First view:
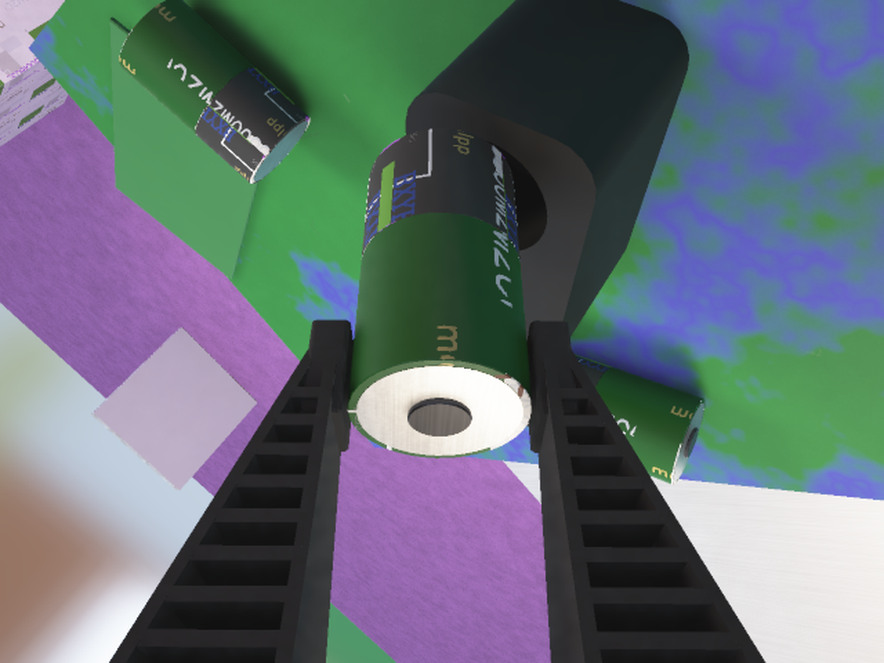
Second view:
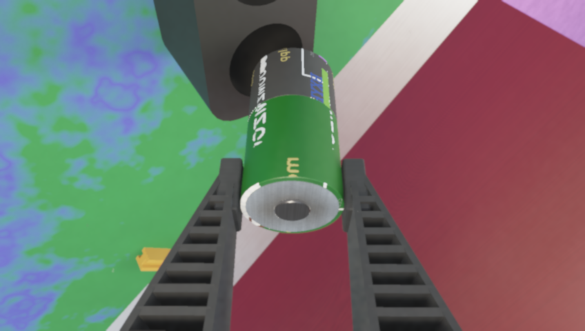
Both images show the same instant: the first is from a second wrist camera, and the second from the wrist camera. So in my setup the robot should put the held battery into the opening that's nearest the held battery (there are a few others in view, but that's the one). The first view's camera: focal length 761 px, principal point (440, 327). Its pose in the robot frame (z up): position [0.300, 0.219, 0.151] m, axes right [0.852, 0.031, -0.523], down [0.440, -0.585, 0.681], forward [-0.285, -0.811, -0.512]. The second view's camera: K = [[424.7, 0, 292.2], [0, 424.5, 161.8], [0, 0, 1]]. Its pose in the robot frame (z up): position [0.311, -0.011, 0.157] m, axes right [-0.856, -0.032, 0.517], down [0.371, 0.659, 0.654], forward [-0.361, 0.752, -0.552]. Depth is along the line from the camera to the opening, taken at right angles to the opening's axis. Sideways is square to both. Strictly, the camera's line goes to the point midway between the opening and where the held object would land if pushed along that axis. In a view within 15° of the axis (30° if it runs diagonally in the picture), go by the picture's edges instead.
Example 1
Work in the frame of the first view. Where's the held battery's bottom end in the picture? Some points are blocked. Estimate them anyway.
(441, 187)
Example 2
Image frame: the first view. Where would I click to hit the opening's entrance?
(484, 197)
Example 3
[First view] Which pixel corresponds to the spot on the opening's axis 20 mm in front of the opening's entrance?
(440, 249)
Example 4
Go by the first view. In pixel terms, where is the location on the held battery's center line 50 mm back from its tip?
(440, 364)
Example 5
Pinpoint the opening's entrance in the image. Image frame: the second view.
(267, 62)
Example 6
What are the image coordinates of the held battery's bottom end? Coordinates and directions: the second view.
(292, 81)
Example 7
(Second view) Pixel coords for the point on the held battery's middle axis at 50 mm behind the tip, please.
(292, 180)
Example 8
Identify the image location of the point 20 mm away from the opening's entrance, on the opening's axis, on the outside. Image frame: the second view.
(293, 90)
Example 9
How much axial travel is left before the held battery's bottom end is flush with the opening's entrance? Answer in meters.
0.0084 m
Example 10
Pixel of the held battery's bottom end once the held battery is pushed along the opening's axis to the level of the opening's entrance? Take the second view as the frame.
(282, 70)
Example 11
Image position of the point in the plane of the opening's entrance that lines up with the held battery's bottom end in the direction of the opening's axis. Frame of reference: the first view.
(459, 165)
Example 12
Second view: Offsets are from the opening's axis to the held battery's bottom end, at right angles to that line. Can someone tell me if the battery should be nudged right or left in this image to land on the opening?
It should be nudged left.
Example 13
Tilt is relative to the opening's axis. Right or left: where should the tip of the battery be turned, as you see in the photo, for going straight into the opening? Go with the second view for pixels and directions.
left
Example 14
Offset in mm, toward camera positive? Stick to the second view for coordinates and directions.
-9.1 mm
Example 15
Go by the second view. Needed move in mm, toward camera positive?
9.1 mm
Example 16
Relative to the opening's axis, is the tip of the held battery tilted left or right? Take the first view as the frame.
left
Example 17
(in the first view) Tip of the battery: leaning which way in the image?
Left
